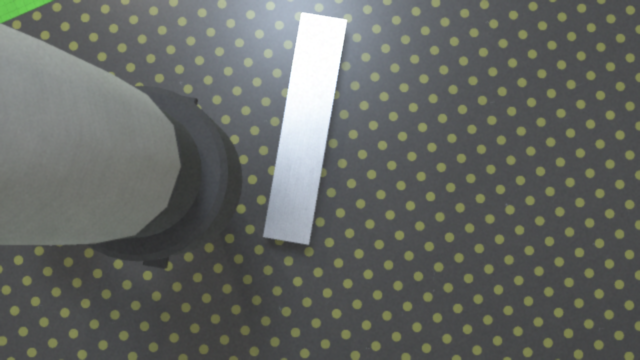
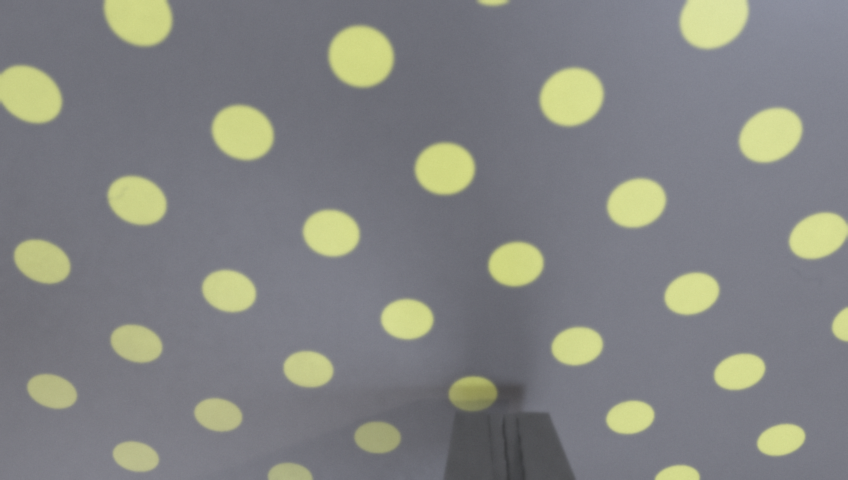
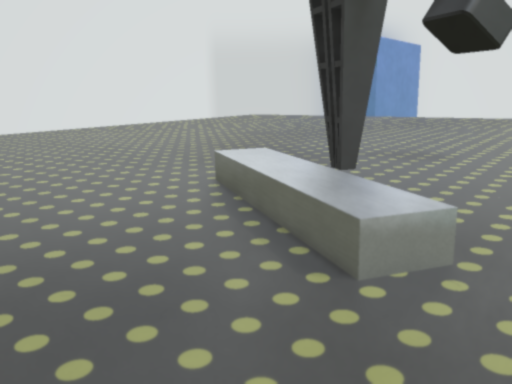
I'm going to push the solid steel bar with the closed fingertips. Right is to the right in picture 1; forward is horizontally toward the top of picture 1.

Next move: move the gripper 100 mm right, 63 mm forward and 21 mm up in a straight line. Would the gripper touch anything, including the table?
Yes
